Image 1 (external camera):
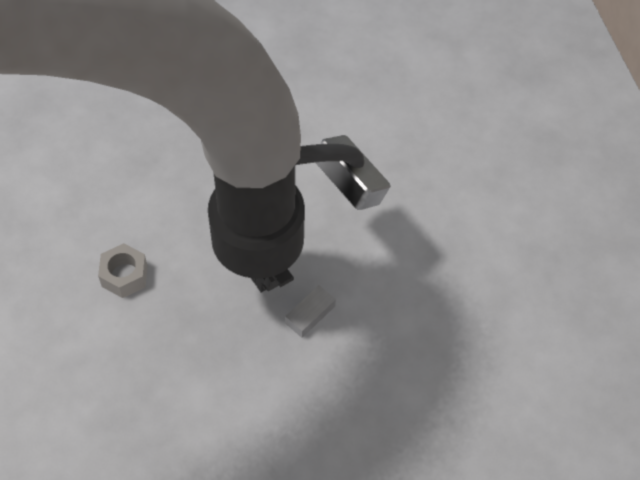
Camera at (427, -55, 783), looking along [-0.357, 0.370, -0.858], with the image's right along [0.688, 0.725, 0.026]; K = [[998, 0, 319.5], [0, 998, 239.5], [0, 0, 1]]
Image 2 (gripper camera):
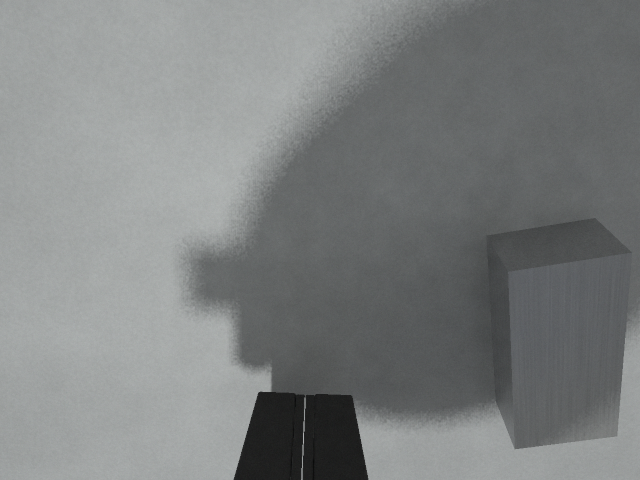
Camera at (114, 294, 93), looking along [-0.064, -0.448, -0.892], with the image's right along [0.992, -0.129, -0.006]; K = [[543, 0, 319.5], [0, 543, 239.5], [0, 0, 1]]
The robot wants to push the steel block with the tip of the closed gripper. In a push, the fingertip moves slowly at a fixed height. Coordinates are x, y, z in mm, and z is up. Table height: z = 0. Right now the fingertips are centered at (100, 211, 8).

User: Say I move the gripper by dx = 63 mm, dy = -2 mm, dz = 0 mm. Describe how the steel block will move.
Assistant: It slides, and turns counterclockwise by about 60° (seen from above).

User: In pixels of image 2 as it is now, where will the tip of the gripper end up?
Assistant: (610, 393)

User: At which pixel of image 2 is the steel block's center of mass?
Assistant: (553, 338)
